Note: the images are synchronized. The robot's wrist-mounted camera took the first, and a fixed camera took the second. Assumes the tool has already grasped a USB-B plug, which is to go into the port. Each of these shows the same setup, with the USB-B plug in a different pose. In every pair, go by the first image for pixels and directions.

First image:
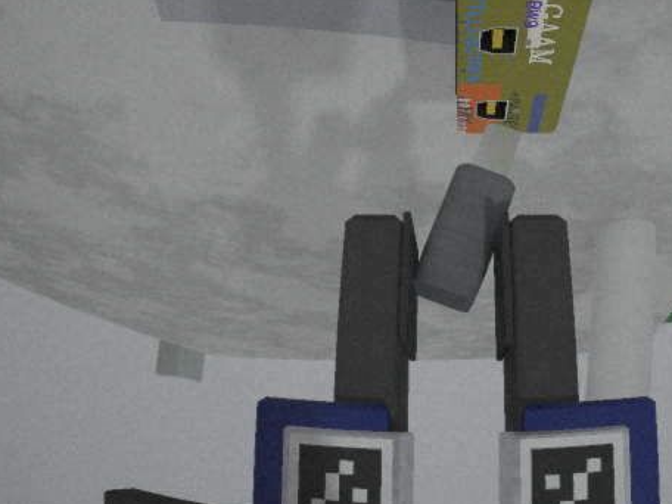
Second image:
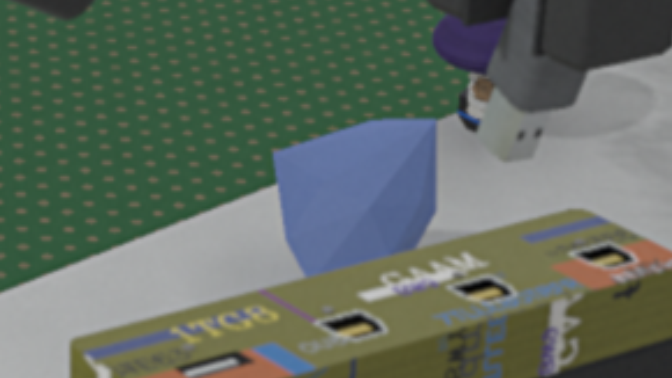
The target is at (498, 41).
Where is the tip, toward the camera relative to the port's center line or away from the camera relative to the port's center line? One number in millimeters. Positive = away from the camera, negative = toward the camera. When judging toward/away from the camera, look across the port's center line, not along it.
1.7

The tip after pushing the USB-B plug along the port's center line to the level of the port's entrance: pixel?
(497, 45)

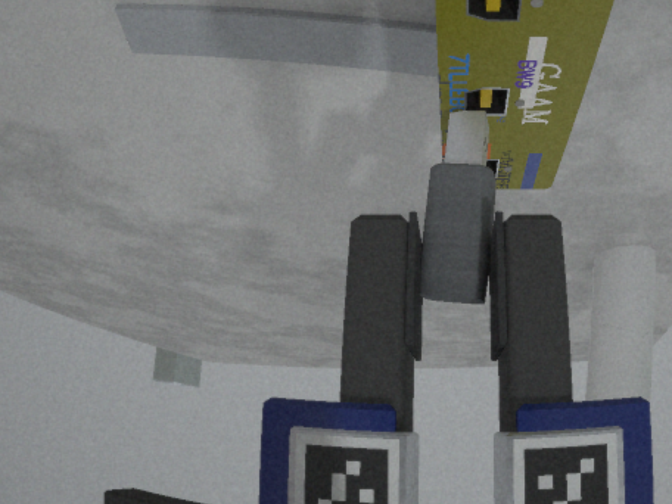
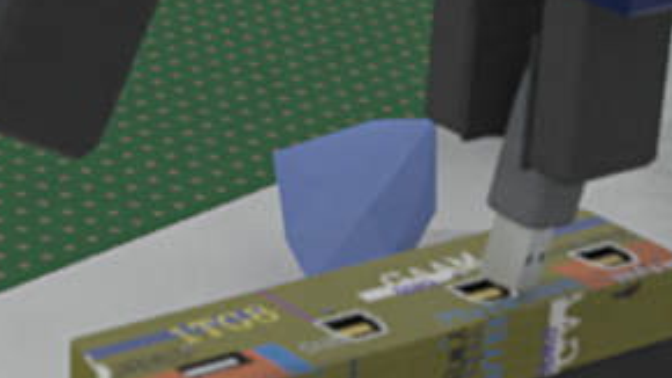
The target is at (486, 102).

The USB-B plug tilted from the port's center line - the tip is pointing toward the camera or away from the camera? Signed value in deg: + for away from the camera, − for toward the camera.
-9

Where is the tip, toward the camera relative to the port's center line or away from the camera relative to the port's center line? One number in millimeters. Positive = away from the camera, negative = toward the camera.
2.1

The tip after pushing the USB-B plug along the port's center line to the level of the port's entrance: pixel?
(469, 108)

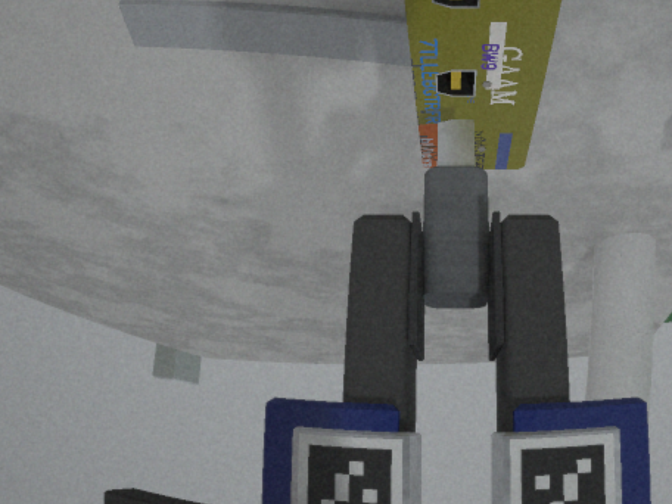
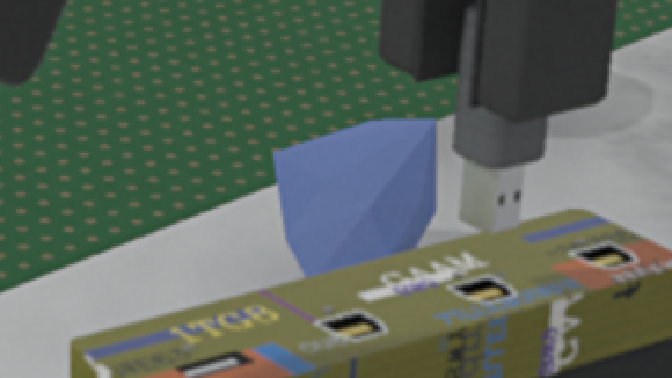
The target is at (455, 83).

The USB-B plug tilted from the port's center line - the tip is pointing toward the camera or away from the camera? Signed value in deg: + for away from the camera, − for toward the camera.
0

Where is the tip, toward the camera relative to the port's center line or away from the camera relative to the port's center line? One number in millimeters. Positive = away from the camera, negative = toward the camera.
0.0

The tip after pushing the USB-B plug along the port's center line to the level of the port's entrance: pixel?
(455, 83)

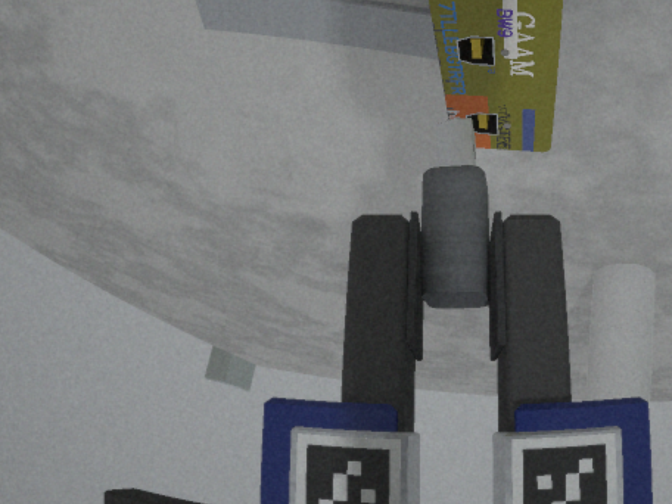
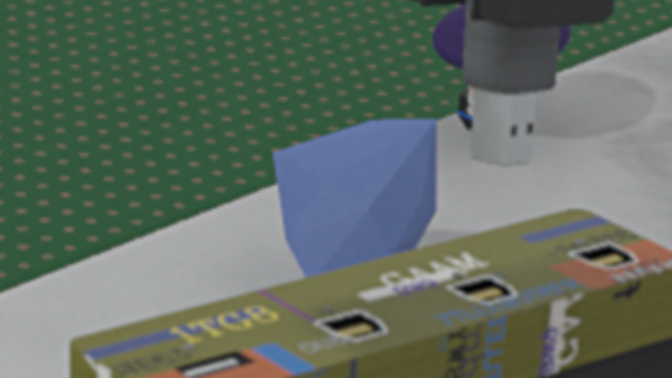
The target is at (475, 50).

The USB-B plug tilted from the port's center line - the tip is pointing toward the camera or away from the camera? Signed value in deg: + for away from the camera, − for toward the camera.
-3

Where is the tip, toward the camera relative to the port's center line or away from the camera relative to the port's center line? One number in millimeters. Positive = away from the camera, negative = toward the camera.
0.2

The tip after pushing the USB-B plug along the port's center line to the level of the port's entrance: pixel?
(469, 50)

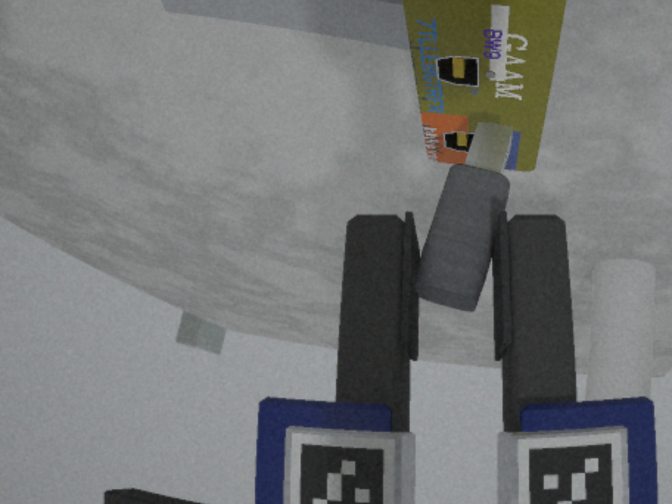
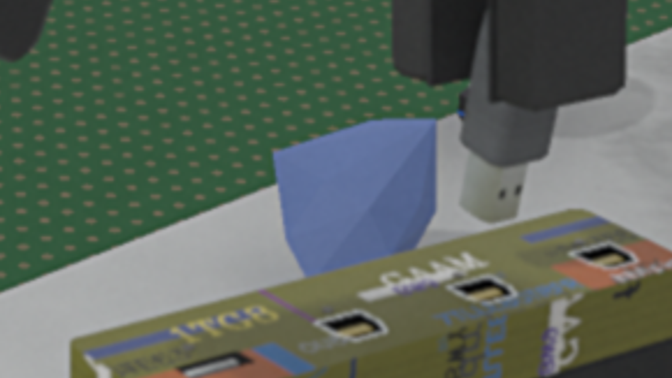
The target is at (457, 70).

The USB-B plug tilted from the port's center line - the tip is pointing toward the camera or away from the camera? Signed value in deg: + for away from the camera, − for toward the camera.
0

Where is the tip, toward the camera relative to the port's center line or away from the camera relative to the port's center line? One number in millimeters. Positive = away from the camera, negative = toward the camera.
7.1

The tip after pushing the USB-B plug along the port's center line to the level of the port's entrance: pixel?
(499, 97)

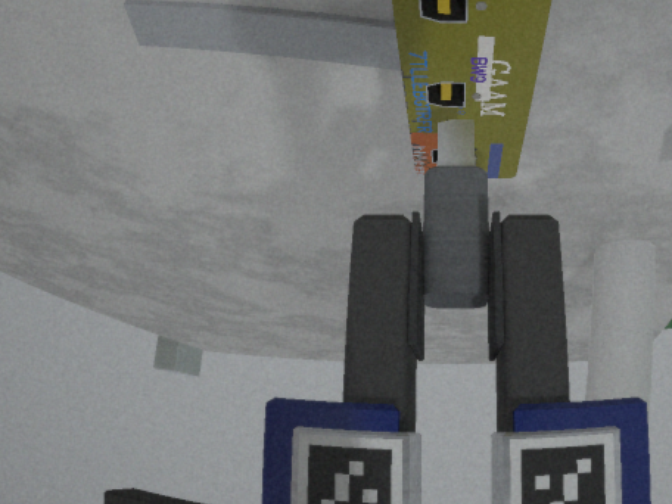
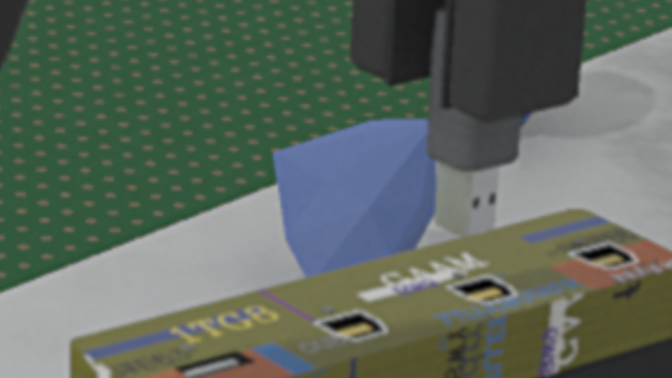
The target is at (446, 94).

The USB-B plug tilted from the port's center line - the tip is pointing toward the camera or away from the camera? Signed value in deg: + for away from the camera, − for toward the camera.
0

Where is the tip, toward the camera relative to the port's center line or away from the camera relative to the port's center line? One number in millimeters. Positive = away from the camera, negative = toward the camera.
-3.0

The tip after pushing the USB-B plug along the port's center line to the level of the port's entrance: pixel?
(457, 87)
